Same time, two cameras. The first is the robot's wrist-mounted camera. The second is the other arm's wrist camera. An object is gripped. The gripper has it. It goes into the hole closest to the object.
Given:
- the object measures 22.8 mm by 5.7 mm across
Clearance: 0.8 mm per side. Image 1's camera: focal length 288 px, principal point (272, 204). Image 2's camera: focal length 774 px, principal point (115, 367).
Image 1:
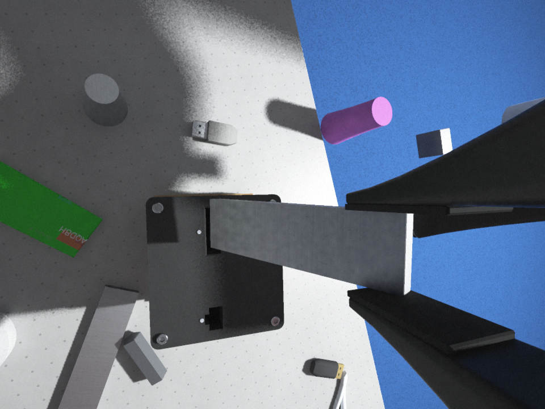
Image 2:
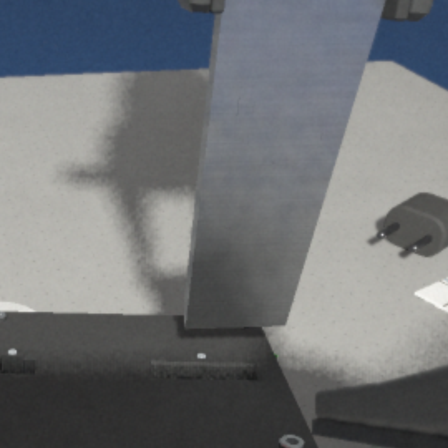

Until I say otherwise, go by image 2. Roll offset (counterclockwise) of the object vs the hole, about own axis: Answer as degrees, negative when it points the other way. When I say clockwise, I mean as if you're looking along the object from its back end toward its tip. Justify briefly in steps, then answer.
Across its tip, its midline runs from (184, 319) to (283, 316)
Matched to the hole, that would run from (184, 318) to (283, 316)
So it's rolled about 0°
Answer: 0
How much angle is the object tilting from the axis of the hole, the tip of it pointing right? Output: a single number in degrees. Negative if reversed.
-2
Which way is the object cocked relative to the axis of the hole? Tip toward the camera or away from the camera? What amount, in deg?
away, 31°
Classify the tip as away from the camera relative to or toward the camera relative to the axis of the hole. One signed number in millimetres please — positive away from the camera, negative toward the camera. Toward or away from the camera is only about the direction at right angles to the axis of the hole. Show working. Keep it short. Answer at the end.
Tip at (233, 317), hole at (205, 370)
Gap along the axis ≈ 13.6 mm
Pushed straight in, it lands at (227, 370)
Its miss has a component of 2.9 px away from the camera
Scale that way ≈ 1.93 px/mm
Offset = 2.9 / 1.93 = 1.5 mm
Answer: 1.5
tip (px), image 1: (214, 222)
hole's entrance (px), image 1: (213, 231)
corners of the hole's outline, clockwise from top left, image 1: (205, 207), (219, 207), (221, 253), (206, 255)
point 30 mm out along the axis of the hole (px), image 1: (220, 238)
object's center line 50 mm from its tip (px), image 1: (299, 235)
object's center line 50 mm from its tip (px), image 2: (268, 150)
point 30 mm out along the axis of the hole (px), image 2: (217, 249)
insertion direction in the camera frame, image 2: [-0.04, 0.89, 0.46]
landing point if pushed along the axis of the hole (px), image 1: (212, 220)
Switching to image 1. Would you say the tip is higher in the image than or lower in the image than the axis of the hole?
higher
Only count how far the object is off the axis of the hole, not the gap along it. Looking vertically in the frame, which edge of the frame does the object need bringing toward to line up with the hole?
The bottom edge
